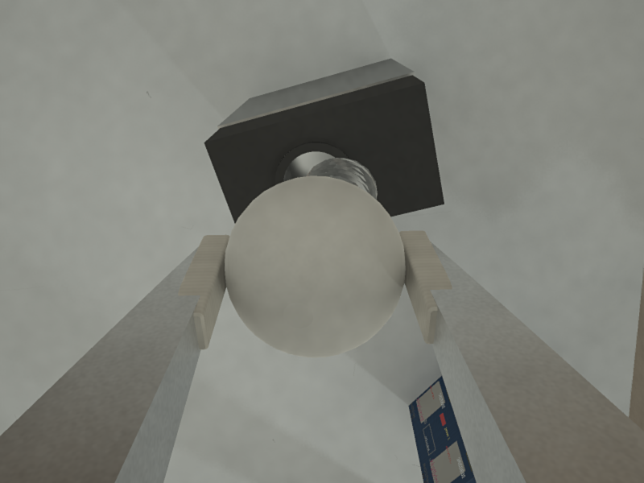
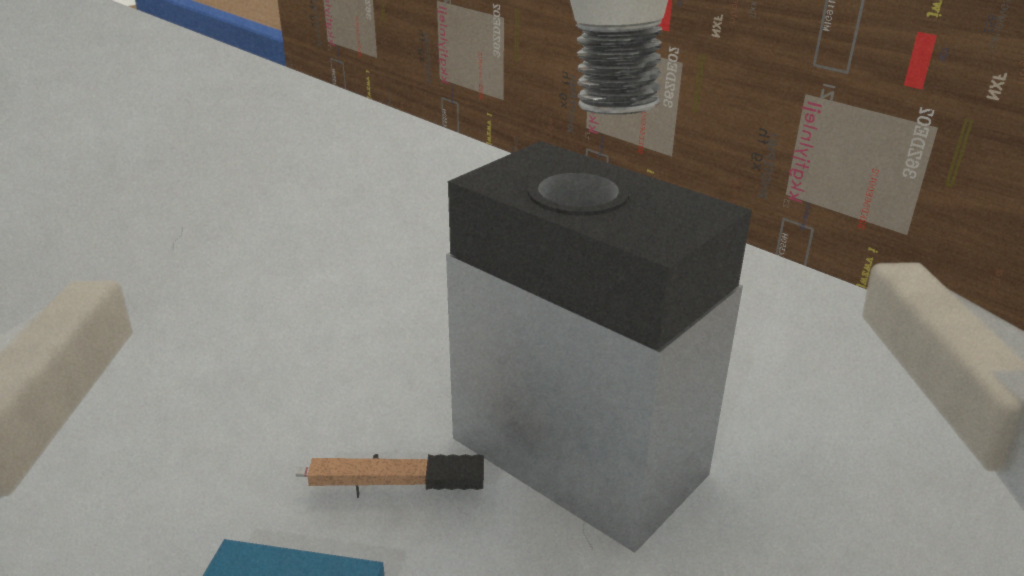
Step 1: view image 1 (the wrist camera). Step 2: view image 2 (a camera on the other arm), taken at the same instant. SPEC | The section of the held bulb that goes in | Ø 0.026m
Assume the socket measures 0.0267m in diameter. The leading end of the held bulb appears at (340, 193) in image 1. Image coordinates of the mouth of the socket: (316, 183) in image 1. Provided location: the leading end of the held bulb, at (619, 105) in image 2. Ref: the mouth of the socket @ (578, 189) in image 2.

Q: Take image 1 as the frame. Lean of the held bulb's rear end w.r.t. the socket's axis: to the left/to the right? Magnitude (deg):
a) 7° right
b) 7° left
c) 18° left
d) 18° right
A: b

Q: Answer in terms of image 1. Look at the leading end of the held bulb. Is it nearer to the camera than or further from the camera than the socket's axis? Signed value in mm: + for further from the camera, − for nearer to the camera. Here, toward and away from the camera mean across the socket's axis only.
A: -7.1

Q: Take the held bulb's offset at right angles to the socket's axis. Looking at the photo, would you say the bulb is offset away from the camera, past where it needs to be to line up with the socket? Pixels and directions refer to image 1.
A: No

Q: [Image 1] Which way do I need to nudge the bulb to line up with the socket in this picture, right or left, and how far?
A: Left, 9.1 mm

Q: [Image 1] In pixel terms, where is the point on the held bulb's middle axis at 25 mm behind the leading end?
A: (330, 220)

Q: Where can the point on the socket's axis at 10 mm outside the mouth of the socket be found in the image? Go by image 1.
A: (315, 191)

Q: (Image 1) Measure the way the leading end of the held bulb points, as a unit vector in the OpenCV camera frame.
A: [0.15, -0.42, 0.90]

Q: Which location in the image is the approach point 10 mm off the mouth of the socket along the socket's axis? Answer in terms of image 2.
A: (579, 161)

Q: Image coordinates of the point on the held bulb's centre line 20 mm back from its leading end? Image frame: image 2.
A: (619, 38)

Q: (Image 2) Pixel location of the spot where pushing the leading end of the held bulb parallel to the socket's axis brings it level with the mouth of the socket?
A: (612, 194)

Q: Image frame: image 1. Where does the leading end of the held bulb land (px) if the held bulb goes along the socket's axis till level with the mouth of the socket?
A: (339, 167)
